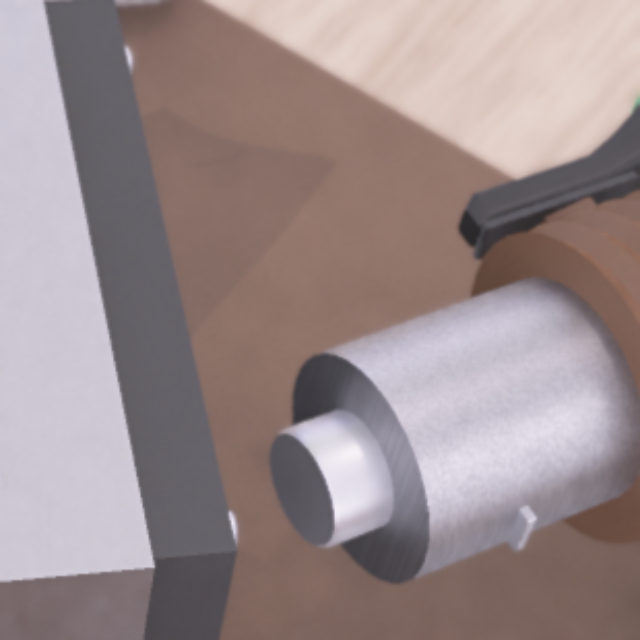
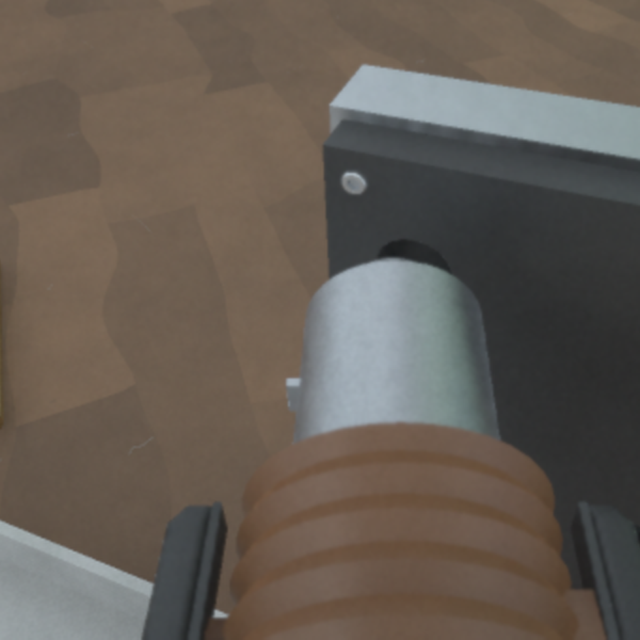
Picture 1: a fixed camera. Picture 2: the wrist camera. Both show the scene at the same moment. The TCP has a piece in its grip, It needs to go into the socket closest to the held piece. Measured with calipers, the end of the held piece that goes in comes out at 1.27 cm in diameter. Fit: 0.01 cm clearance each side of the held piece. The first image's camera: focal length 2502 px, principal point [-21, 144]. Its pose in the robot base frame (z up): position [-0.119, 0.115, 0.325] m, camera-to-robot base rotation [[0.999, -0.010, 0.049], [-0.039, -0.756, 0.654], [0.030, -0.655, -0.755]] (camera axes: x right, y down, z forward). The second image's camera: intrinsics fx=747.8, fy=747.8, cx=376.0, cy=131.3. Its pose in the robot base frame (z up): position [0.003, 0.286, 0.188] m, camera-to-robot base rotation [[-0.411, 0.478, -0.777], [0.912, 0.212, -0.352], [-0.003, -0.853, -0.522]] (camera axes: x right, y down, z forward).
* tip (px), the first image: [301, 489]
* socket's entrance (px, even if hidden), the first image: [186, 536]
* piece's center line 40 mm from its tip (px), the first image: [613, 370]
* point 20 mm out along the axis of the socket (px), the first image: [374, 518]
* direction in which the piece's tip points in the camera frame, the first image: [-0.89, 0.27, -0.37]
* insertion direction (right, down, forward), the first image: [-0.99, 0.07, -0.10]
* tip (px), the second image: [392, 286]
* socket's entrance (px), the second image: [413, 272]
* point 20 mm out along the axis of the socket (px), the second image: [372, 361]
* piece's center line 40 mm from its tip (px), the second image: [399, 572]
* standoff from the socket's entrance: 11 mm
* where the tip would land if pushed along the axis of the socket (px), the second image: [414, 240]
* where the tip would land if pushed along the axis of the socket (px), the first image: [192, 499]

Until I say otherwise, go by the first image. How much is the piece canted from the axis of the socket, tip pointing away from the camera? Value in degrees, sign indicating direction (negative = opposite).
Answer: -14

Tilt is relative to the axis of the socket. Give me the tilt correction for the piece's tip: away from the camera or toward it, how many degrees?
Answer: Away from the camera, 14°

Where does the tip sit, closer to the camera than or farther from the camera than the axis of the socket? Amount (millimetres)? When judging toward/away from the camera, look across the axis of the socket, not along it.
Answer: closer, 6 mm

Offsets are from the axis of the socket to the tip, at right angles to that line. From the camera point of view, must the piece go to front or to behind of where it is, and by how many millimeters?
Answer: To behind, 6 mm

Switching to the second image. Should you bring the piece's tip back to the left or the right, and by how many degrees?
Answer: The right, 20°

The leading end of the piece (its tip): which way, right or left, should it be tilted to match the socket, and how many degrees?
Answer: Right, 20°
